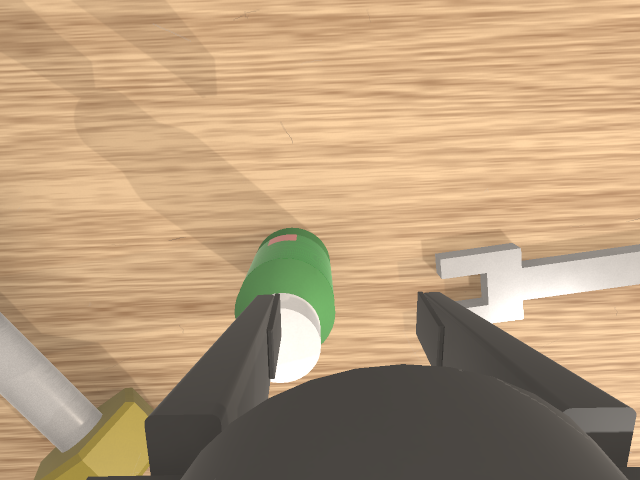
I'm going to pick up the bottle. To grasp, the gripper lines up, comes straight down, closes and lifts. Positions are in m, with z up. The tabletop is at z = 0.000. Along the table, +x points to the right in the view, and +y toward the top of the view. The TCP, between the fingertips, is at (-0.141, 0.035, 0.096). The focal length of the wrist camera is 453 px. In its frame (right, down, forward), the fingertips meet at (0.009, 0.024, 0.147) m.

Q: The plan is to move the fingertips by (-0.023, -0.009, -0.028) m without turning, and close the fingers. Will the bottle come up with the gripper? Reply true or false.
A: true

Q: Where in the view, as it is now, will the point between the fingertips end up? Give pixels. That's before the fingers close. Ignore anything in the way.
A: (284, 306)

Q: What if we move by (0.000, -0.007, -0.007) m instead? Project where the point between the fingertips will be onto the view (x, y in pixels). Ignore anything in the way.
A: (346, 324)

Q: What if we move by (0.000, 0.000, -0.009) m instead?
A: (346, 303)

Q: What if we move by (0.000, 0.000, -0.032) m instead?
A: (342, 280)

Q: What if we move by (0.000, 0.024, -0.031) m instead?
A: (343, 220)

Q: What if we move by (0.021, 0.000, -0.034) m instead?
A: (394, 278)

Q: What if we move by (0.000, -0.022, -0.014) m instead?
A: (345, 354)

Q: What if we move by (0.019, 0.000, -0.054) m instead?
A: (382, 263)
